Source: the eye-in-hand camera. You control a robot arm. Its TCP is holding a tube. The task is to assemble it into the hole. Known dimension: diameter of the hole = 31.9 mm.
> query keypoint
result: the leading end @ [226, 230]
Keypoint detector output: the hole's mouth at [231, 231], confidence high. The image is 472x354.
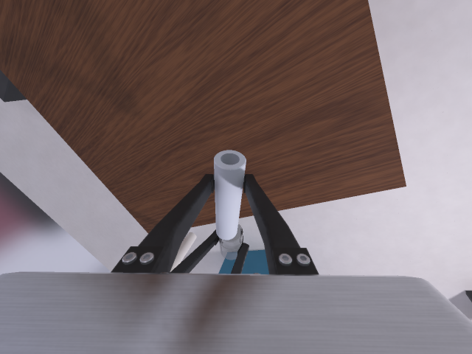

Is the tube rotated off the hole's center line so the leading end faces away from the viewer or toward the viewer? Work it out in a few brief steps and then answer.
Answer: If it were straight, the tube would be seen about 33° from end-on
It's seen about 30° from end-on
Its back end leans 33 - 30 = 3° toward the viewer, so its leading end points away from the viewer
Answer: away

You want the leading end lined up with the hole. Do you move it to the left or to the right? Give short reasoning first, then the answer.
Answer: Leading end at [226, 230], hole at [231, 231]
Gap along the axis ≈ 6.7 mm
Pushed straight in, it lands at [226, 232]
Its miss has a component of 4.3 px to the left
Scale that way ≈ 0.67 px/mm
Offset = 4.3 / 0.67 = 6.4 mm
Answer: right
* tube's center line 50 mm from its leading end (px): [227, 209]
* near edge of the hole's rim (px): [231, 241]
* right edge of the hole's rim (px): [241, 230]
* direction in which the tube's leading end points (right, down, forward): [-0.06, 0.73, 0.68]
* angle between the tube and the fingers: 70°
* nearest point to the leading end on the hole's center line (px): [231, 228]
